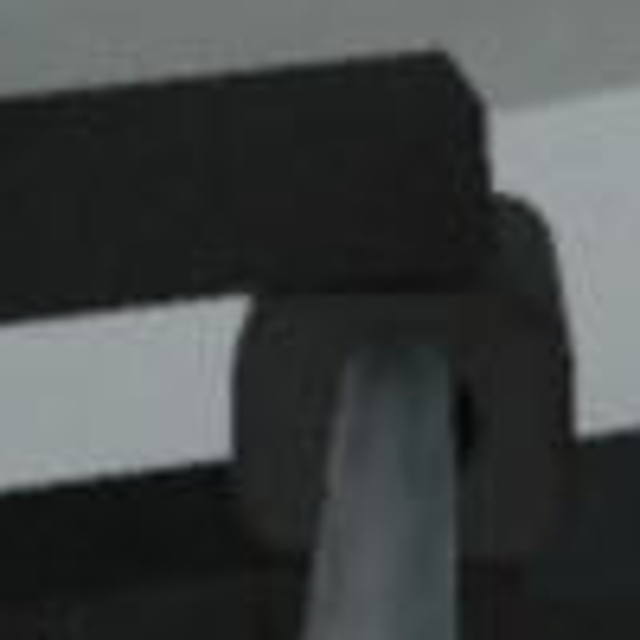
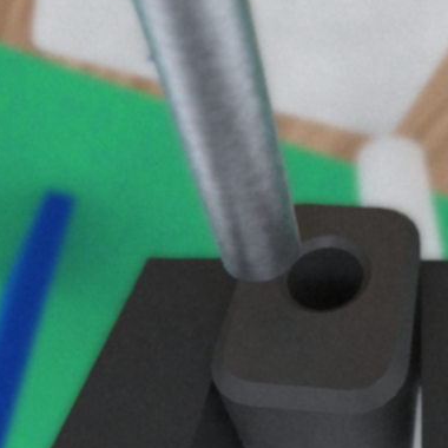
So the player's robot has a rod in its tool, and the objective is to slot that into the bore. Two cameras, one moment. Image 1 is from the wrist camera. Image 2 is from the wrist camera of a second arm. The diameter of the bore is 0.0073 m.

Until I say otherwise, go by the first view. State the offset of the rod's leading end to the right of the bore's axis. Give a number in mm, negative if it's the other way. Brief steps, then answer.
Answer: Leading end at (397,389), bore at (424,432)
Gap along the axis ≈ 5.0 mm
Pushed straight in, it lands at (399,359)
Its miss has a component of 29.1 px to the left
Scale that way ≈ 15.43 px/mm
Offset = 29.1 / 15.43 = 1.9 mm
Answer: -1.9
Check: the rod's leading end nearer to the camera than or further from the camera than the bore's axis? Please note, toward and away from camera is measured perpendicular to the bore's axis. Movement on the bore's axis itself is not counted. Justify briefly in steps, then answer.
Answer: The first view: leading end at (397,389), bore at (424,432)
The second view: leading end at (261,249), bore at (324,272)
Let g be the gap along the axis, d the offset away from the first view's camera, and s the offset to the right in the first view
s ≈ -1.9 mm
In the first view it looks -2.4 mm out along the axis: 0.39 g + 0.92 d + 0.02 s = -2.4
In the second view it looks 3.0 mm out along the axis: 0.6 g - 0.31 d + 0.74 s = 3.0
Solving: g = 4.9 mm, d = -4.7 mm
Answer: nearer
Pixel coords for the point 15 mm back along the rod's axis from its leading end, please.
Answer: (389,500)
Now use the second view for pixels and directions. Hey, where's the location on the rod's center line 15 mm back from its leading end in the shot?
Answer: (225,118)
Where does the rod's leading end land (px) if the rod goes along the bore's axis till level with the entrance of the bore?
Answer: (271,283)
